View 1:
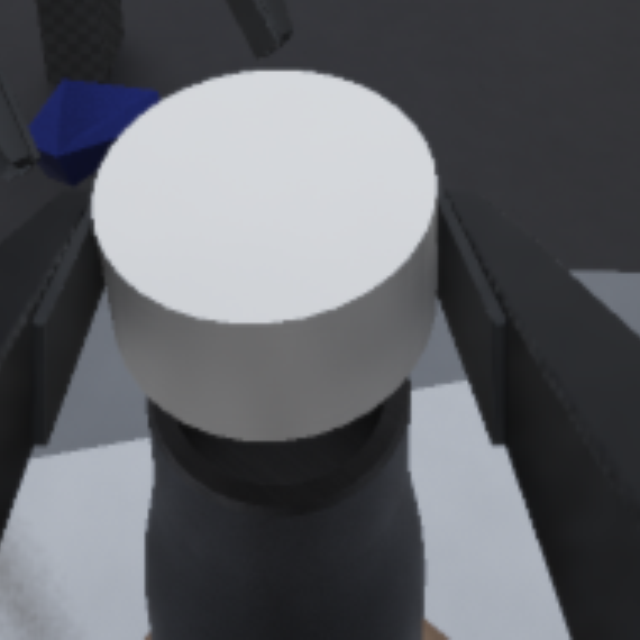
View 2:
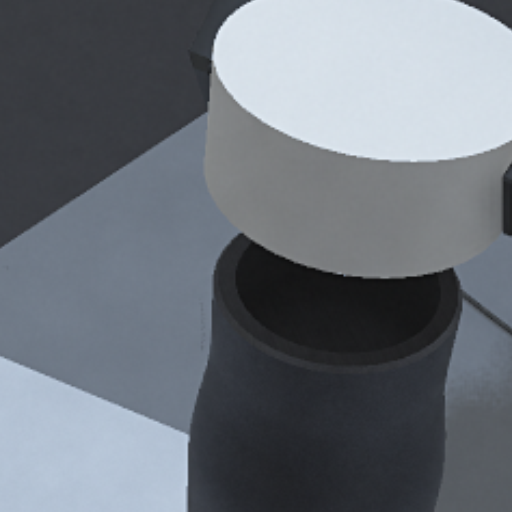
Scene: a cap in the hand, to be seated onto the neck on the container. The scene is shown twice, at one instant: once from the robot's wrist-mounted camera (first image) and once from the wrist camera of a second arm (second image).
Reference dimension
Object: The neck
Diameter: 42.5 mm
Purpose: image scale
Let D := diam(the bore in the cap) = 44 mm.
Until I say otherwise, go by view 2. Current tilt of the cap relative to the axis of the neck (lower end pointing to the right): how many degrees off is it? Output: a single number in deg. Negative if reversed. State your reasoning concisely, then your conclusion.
Lower end at x=356, y=176
20 mm back along its center line: x=377, y=67
If it were straight, that would be at x=371, y=65
The difference has a component of 6.0 px to the right
At about 6.89 px/mm, that's 6.0 / 6.89 = 0.9 mm
Its top leans asin(0.9 / 20) = 3° that way, so its lower end points to the left
So: -3
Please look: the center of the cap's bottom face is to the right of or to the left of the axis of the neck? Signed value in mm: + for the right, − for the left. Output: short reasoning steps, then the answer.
Lower end at x=356, y=176, neck at x=337, y=280
Gap along the axis ≈ 21.2 mm
Pushed straight on, it lands at x=342, y=276
Its miss has a component of 4.8 px to the right
Scale that way ≈ 5.91 px/mm
Offset = 4.8 / 5.91 = 0.8 mm
So: 0.8
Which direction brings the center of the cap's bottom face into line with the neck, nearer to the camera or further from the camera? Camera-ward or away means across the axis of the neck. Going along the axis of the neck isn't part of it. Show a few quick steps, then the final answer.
View 2: lower end at x=356, y=176, neck at x=337, y=280
View 1: lower end at x=274, y=284, neck at x=278, y=374
Let g be the gap along the axis, d the offset away from view 2's camera, and s the offset to the right in view 2
s ≈ 0.8 mm
In view 2 it looks 16.9 mm out along the axis: 0.76 g + 0.65 d = 16.9
In view 1 it looks 11.8 mm out along the axis: 0.62 g - 0.71 d - 0.34 s = 11.8
Solving: g = 21.1 mm, d = 1.4 mm
So: Nearer
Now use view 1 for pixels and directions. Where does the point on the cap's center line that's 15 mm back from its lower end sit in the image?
x=266, y=207
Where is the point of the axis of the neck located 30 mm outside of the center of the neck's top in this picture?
x=273, y=230
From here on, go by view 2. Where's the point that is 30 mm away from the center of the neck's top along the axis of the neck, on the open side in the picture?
x=357, y=133
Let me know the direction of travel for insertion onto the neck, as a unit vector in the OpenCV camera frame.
[0.00, 0.74, 0.67]
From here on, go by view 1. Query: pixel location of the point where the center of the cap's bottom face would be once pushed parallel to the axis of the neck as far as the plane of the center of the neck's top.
x=277, y=383
